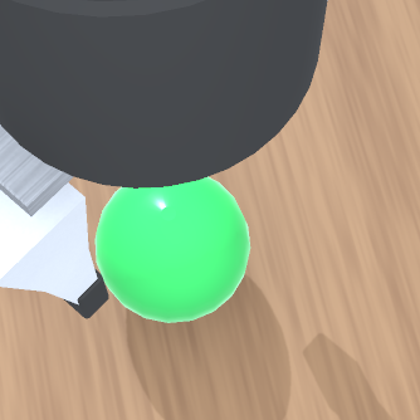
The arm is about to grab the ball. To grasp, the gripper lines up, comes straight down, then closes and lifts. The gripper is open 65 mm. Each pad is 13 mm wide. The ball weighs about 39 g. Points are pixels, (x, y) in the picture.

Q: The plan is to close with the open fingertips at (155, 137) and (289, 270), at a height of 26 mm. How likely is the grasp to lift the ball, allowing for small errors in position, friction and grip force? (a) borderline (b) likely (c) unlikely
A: a
